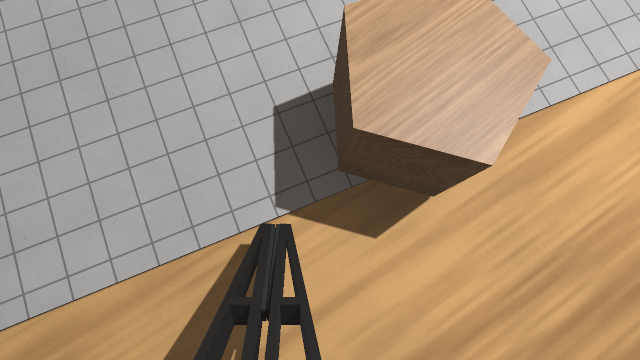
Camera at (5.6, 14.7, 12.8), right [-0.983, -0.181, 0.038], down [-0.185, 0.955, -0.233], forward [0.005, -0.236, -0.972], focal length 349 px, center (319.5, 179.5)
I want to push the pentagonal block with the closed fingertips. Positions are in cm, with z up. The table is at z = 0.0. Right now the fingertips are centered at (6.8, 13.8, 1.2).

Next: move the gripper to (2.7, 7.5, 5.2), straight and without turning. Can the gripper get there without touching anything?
No.

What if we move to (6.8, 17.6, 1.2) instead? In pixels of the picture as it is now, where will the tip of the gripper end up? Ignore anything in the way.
(249, 354)

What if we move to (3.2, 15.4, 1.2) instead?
(377, 301)
